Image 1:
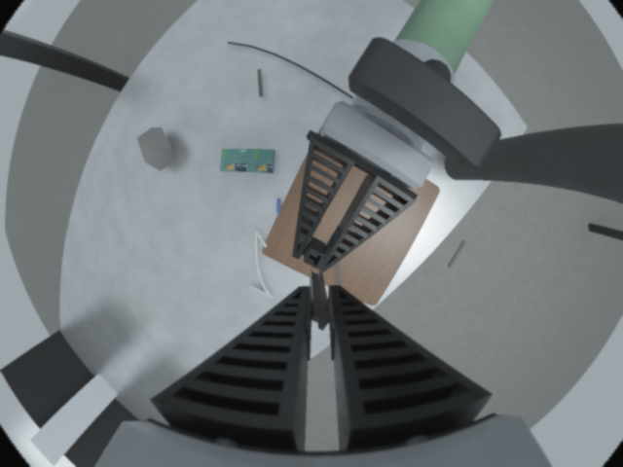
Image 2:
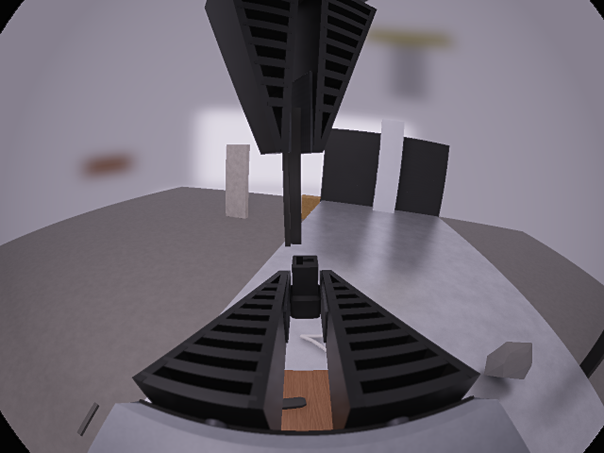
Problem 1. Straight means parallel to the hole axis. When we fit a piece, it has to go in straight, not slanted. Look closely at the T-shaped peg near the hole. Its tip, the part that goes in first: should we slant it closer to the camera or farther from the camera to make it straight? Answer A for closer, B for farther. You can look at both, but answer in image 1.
A

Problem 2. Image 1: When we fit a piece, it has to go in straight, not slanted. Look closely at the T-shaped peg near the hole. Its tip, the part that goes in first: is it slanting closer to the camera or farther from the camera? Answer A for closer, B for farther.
B

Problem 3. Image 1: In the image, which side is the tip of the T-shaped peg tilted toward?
Left

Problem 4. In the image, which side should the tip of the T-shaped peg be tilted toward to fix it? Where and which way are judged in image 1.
Right

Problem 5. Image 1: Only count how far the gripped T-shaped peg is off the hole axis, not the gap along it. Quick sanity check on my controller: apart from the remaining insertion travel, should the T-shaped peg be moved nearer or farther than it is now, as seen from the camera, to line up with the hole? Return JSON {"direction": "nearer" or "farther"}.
{"direction": "nearer"}
